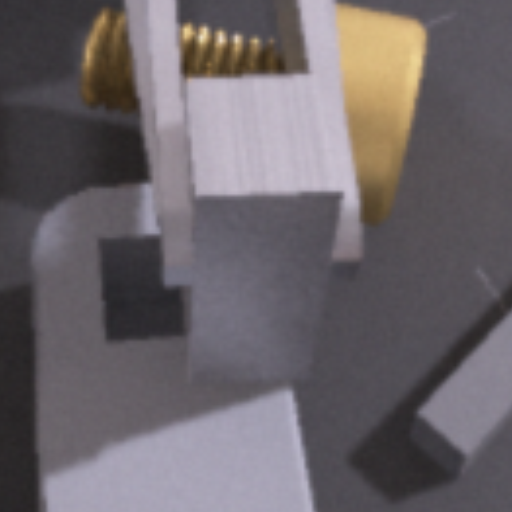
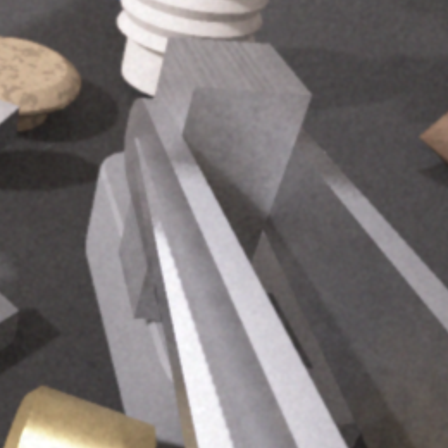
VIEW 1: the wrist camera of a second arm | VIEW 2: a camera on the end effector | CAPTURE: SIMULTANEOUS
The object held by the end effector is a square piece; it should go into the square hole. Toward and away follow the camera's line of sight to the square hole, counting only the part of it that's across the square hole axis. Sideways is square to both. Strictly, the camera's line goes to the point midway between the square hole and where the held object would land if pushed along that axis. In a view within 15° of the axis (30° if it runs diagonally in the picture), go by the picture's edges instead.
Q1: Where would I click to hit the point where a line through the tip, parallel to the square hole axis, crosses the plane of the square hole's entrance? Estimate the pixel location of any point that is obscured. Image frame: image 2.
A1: (169, 290)
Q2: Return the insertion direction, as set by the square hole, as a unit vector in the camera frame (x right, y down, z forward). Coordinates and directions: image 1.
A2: [0.03, 0.68, 0.73]
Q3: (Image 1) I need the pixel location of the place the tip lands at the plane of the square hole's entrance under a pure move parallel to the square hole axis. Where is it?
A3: (242, 328)
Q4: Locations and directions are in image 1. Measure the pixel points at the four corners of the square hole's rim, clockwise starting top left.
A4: (97, 239), (207, 230), (222, 332), (105, 342)
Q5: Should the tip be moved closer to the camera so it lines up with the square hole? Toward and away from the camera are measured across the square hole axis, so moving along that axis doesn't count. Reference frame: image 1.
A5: No
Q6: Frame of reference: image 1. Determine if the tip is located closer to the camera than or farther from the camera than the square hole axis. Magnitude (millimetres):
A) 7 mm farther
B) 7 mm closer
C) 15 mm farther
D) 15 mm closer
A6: B
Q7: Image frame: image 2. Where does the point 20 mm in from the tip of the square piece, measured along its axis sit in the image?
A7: (193, 207)
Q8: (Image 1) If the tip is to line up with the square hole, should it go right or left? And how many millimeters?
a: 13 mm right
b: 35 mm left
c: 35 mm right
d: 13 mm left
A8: d
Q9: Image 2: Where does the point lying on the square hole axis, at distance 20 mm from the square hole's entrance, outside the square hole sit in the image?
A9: (275, 245)
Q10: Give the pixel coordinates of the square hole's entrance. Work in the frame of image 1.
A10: (158, 284)
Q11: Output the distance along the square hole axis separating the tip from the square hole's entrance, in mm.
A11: 1
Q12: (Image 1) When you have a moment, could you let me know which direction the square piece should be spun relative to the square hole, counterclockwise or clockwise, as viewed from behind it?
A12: Counterclockwise
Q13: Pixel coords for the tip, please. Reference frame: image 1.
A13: (242, 325)
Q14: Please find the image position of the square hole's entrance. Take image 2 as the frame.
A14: (245, 326)
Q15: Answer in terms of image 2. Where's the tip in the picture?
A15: (170, 286)
